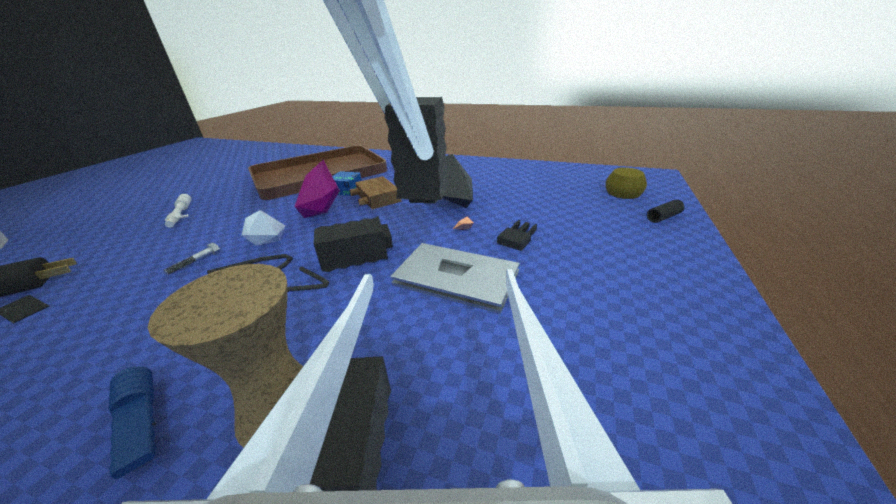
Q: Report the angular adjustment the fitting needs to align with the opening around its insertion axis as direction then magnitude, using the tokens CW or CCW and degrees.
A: CW 15

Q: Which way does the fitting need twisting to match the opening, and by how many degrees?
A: Clockwise, 15°

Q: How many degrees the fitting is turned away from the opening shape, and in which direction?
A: 15° counterclockwise

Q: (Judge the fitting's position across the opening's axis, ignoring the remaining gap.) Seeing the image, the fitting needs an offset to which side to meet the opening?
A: The right

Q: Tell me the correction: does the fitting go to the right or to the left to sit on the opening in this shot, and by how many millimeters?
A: To the right, 17 millimeters

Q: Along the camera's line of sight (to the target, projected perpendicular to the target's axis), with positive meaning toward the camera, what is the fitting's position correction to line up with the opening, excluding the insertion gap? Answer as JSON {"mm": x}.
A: {"mm": -5}

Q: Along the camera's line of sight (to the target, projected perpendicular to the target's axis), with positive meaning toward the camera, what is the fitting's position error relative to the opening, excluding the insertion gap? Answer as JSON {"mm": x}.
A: {"mm": 5}

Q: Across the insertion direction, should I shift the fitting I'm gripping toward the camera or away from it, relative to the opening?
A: I should shift it away from the camera.
